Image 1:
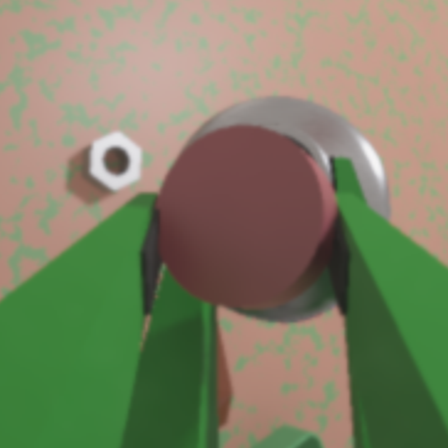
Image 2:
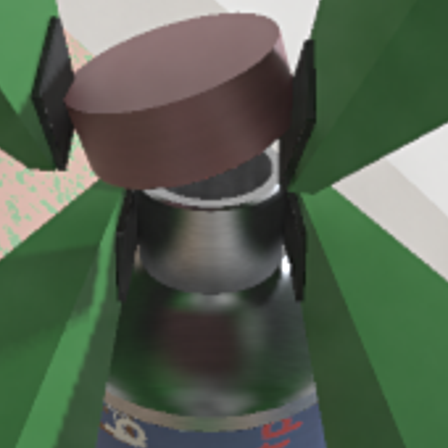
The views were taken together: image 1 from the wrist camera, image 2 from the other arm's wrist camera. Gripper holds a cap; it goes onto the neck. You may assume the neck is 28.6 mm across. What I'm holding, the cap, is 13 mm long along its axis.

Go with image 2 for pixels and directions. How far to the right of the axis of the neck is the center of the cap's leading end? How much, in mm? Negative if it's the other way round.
-3.0
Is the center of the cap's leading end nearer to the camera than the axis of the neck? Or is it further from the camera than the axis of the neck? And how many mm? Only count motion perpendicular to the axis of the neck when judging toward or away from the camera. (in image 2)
12.2 mm nearer
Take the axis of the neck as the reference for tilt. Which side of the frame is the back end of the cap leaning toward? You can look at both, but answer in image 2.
Left
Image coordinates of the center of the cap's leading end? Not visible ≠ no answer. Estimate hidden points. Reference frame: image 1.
(256,221)
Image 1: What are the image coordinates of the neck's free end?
(271,179)
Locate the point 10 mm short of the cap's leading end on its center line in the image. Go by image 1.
(239,213)
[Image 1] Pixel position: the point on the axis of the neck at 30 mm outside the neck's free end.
(263,143)
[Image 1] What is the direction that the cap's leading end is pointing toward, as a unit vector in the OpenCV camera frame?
[0.38, 0.32, 0.87]
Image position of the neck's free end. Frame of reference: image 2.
(210,164)
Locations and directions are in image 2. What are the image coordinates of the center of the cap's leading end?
(193,126)
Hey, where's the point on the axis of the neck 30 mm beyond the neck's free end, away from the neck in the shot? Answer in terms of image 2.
(210,12)
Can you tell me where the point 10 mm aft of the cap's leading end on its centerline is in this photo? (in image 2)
(175,71)
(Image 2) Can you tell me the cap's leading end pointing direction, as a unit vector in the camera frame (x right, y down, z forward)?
[0.27, 0.90, 0.34]
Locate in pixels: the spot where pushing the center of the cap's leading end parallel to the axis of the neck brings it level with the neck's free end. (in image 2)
(194,201)
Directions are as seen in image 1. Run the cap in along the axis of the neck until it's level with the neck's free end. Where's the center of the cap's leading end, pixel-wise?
(260,231)
